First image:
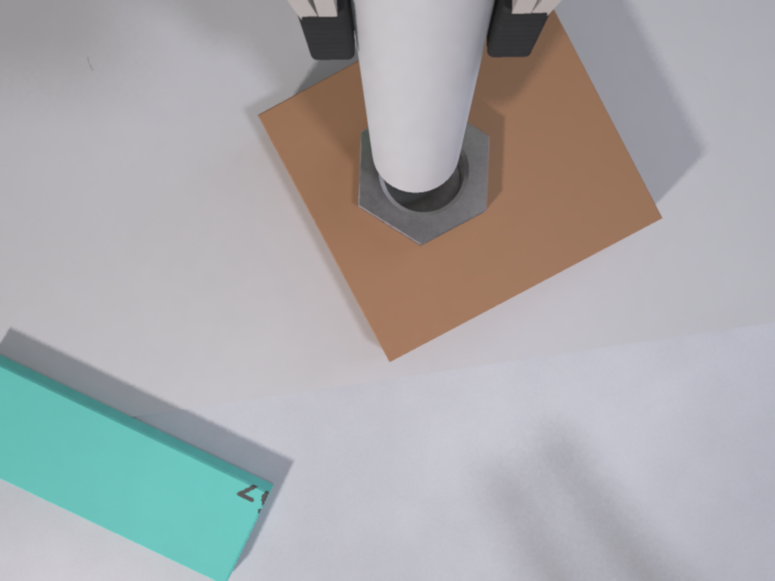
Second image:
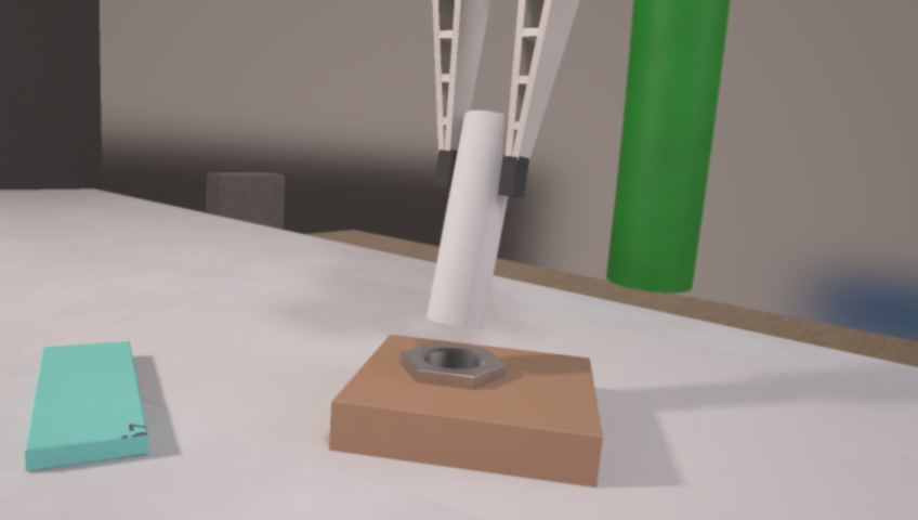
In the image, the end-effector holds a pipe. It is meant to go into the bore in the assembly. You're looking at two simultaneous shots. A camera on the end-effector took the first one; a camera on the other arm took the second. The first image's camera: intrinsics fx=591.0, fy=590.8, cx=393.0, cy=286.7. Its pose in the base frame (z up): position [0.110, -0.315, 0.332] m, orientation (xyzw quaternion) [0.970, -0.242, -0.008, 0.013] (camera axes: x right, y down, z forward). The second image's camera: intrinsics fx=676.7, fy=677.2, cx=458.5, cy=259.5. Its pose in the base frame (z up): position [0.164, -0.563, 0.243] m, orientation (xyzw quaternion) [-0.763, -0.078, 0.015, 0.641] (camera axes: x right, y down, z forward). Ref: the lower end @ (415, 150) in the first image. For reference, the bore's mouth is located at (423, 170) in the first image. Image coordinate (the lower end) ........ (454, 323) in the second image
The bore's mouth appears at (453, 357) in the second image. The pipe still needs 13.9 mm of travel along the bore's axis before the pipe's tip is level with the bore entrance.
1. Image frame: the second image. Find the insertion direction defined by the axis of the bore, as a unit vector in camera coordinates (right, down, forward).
[-0.08, 0.98, 0.18]

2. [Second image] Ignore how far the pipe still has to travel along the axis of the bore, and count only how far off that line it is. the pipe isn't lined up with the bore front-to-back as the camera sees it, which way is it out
back, away from the camera

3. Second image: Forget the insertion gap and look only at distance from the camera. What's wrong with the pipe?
Too far from the camera.

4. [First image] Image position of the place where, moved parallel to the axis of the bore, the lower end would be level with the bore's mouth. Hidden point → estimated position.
(414, 160)

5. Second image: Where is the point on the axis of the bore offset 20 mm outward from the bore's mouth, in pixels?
(456, 311)

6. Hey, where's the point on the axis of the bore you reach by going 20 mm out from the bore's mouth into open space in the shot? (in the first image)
(426, 158)

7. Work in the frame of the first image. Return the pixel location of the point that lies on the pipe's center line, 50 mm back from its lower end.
(420, 48)

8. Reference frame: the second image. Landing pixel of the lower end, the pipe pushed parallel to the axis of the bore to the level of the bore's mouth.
(452, 354)

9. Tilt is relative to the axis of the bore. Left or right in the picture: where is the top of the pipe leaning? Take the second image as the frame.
Right

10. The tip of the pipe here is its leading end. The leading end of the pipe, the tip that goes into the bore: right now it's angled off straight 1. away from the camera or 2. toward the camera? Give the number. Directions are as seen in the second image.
2

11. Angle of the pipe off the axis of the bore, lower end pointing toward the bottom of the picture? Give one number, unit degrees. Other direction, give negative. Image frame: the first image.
12

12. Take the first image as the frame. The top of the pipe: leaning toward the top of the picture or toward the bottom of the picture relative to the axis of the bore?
up

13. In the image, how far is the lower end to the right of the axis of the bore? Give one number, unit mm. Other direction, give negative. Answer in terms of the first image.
-2.8
